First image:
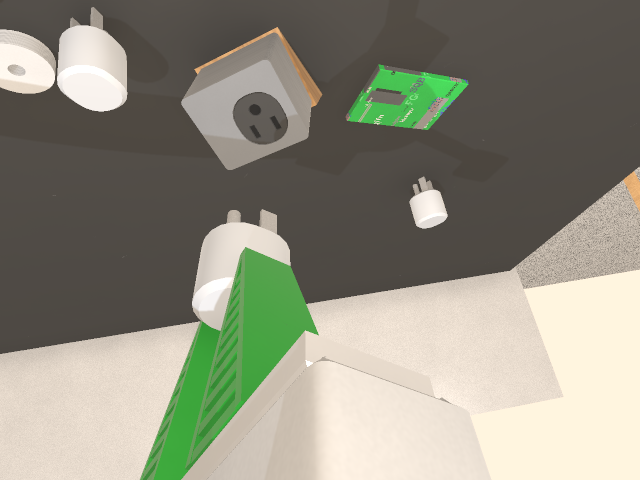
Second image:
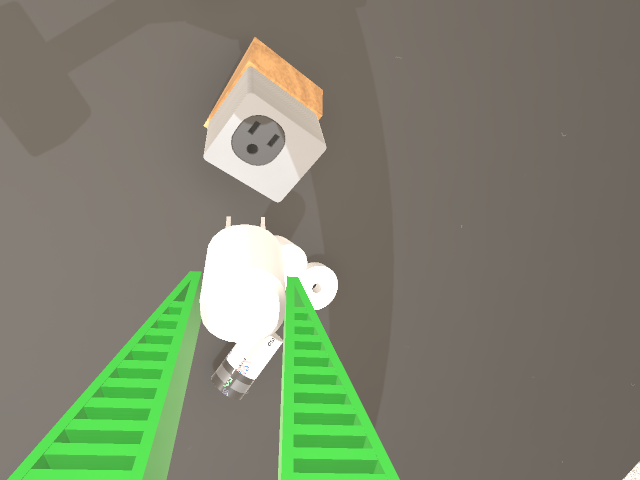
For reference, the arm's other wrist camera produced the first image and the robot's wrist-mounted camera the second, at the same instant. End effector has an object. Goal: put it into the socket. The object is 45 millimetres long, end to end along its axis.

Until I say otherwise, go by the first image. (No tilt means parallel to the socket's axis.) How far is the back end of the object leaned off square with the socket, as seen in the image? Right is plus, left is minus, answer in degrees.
6°
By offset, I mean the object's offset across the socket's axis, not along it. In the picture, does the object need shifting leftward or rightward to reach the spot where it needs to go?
It needs shifting leftward.
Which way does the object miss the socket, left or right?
right
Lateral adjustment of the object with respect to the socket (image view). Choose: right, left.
Left
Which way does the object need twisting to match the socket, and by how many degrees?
Clockwise, 34°
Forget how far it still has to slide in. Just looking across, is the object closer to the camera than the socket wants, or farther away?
closer
